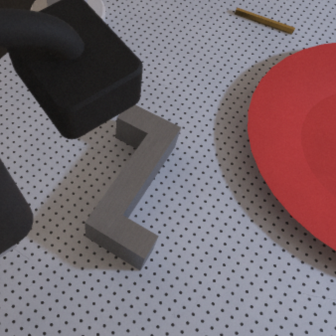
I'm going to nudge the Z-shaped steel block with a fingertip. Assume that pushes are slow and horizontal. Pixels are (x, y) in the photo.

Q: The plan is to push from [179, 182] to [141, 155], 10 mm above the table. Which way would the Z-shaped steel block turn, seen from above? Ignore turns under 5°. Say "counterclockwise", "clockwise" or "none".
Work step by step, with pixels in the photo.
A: In the photo, it goes mostly left.
The center of mass is at [134, 181].
The push's line passes above the center of mass.
Pushing left, above the center of mass, turns it counterclockwise.
Answer: counterclockwise
